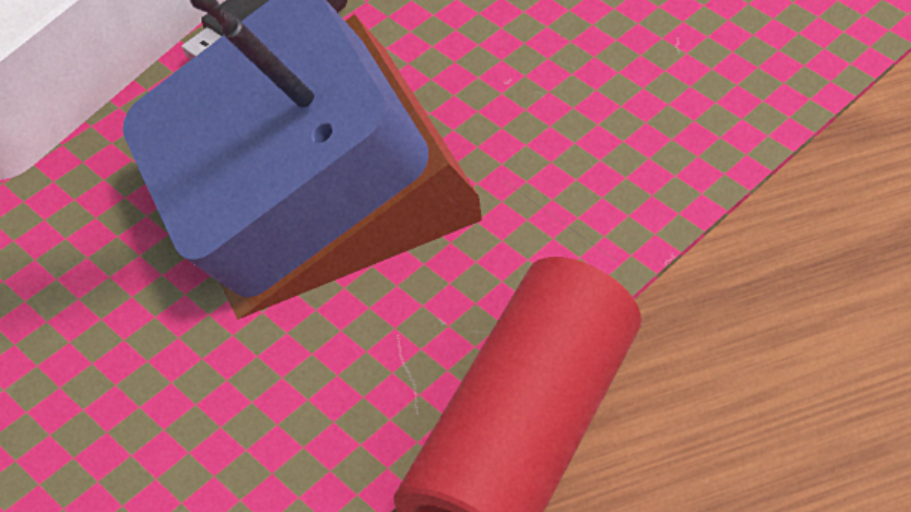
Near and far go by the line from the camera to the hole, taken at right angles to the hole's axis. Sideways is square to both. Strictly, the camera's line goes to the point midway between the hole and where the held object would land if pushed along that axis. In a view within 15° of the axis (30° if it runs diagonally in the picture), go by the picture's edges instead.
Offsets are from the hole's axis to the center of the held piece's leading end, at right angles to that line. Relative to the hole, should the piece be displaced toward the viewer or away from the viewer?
Toward the viewer
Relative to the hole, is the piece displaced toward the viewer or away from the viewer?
Away from the viewer
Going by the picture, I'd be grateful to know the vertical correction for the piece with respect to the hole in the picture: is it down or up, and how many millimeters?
Down, 2.6 mm
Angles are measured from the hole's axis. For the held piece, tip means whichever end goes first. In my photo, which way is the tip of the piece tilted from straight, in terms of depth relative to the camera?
Away from the camera
